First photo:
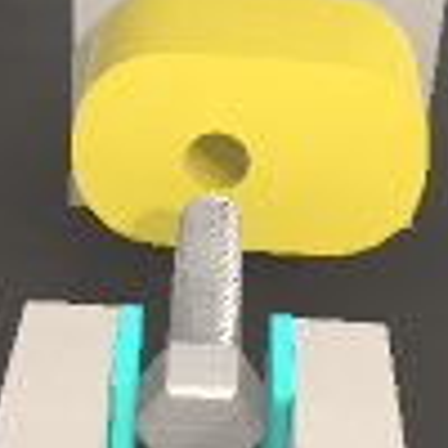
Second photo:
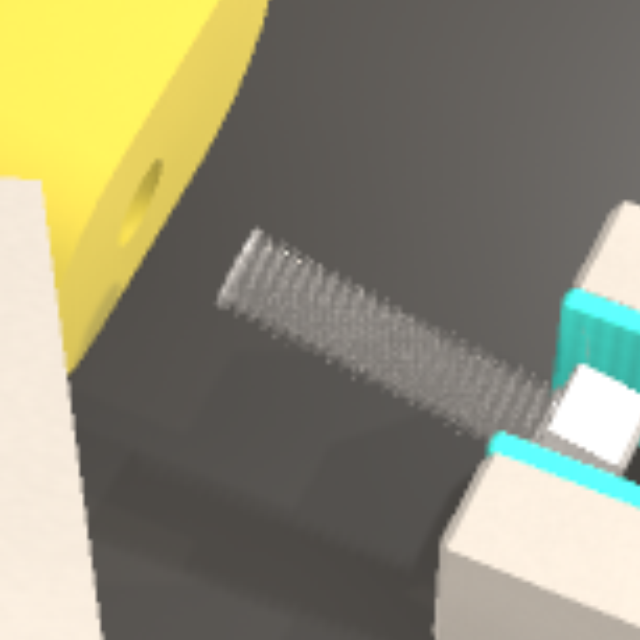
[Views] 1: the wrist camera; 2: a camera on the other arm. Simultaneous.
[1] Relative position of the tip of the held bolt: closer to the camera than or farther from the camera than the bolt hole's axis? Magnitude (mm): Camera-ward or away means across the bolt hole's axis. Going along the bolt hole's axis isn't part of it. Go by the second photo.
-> Farther, 2 mm

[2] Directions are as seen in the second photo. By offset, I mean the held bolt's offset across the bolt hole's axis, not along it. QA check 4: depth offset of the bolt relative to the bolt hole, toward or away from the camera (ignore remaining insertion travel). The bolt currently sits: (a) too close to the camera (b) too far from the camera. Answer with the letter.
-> b

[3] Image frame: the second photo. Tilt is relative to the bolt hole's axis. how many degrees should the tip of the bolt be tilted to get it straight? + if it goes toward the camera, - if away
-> -5.2°

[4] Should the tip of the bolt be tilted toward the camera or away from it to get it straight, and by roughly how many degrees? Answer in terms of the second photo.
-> Away from the camera, 5.2°

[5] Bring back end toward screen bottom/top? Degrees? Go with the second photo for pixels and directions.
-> Toward screen top, 2.9°

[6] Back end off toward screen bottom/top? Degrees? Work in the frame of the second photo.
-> Toward screen bottom, 2.9°

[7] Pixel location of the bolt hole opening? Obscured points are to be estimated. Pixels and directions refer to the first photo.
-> (216, 161)

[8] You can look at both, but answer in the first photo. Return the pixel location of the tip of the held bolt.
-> (211, 218)

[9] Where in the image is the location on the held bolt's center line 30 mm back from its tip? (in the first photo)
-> (201, 389)

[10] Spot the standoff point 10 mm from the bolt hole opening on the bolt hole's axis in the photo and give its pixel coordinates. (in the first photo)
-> (214, 202)

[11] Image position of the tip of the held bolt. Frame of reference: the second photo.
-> (235, 266)

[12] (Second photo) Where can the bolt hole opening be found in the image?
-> (140, 203)

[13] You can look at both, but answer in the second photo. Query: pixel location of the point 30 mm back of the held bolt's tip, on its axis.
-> (546, 429)

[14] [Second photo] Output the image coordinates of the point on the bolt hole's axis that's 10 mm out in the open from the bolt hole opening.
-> (244, 250)

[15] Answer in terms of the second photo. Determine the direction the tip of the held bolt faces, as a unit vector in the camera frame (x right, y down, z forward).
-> [-0.87, -0.47, 0.13]

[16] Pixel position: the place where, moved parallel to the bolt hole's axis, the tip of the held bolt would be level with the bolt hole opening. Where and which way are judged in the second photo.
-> (137, 221)

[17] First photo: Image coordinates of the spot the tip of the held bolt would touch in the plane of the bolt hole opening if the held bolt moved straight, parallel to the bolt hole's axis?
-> (213, 179)
